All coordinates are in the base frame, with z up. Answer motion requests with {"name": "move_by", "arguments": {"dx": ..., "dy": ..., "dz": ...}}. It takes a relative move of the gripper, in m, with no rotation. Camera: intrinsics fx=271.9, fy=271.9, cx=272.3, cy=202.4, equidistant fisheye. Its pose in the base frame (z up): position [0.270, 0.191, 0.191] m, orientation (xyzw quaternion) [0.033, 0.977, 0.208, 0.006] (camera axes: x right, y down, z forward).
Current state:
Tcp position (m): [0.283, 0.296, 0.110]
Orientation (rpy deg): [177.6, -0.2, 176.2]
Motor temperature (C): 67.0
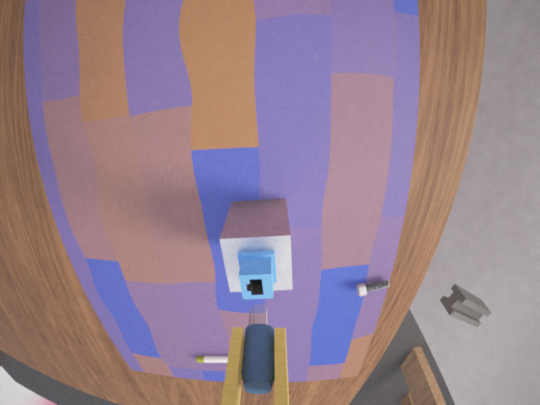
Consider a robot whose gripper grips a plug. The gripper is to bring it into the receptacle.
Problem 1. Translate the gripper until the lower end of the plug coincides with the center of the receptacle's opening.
{"name": "move_by", "arguments": {"dx": 0.002, "dy": -0.004, "dz": -0.015}}
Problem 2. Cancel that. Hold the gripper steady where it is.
{"name": "move_by", "arguments": {"dx": 0.000, "dy": 0.000, "dz": 0.000}}
